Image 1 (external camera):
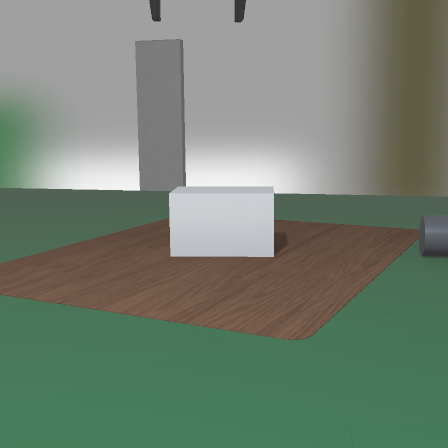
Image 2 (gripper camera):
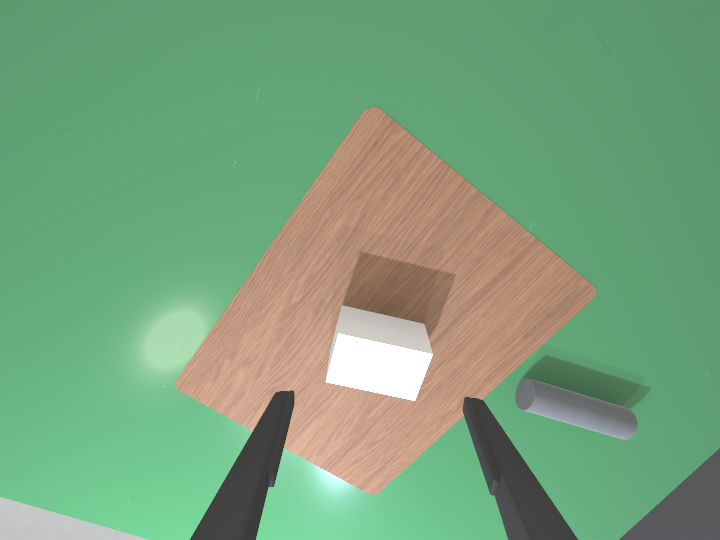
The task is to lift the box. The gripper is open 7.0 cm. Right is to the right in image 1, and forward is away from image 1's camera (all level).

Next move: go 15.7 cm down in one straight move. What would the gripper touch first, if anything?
Nothing
